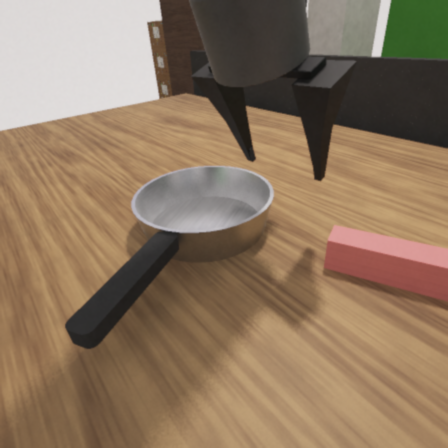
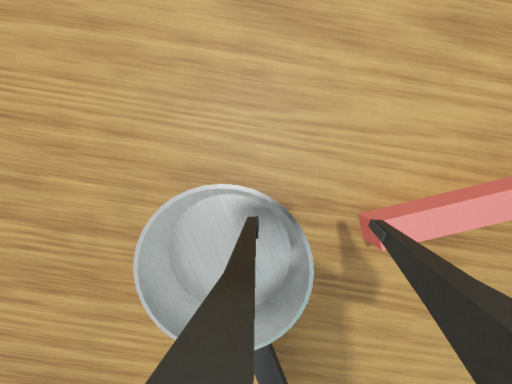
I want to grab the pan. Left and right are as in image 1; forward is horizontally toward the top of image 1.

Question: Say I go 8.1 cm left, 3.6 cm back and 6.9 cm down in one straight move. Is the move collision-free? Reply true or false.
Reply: false
